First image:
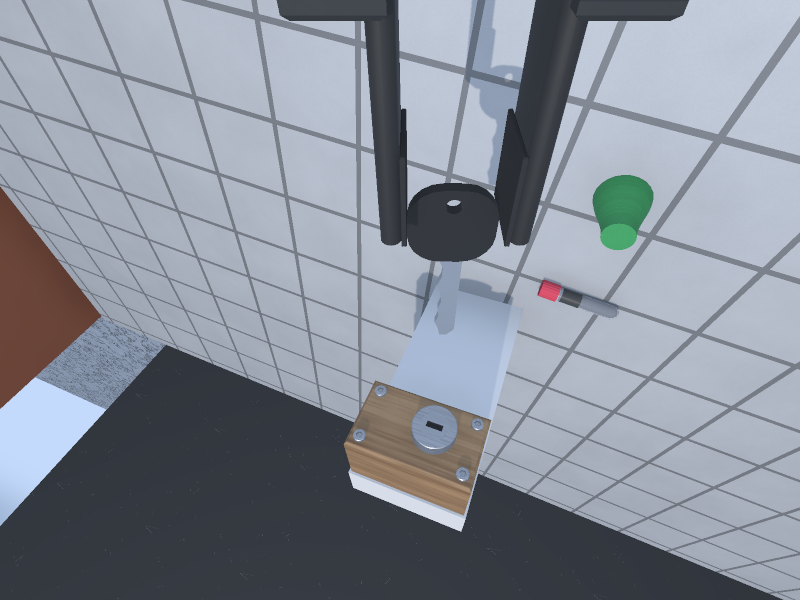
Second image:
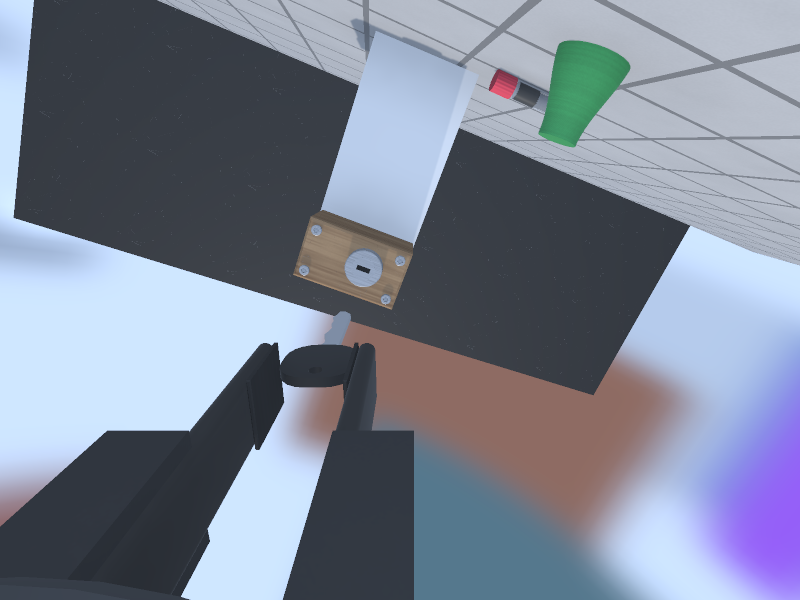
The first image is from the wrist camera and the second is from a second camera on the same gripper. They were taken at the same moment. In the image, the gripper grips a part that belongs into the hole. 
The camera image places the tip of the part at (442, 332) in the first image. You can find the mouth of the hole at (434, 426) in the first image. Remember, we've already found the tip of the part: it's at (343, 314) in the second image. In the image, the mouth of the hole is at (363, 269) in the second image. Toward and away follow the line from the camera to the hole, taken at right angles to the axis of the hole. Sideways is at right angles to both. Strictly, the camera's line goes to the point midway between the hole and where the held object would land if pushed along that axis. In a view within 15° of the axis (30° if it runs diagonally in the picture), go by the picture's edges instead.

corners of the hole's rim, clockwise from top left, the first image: (427, 420), (443, 426), (441, 431), (425, 425)
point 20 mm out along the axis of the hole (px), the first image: (436, 404)
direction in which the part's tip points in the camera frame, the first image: [0.00, 0.65, 0.76]
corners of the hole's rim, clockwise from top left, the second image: (357, 264), (370, 269), (368, 273), (355, 269)
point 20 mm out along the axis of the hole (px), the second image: (358, 278)
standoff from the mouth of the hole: 70.9 mm
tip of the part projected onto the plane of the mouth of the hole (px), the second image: (362, 270)
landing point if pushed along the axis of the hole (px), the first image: (434, 427)
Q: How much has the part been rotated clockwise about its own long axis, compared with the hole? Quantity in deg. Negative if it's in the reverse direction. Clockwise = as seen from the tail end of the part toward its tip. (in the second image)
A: -21
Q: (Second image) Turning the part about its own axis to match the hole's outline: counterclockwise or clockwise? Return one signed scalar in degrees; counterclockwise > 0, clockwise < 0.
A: -21
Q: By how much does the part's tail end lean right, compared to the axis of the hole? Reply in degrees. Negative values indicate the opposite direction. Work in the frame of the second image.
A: 0
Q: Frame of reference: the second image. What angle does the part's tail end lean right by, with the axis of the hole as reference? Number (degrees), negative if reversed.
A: 0
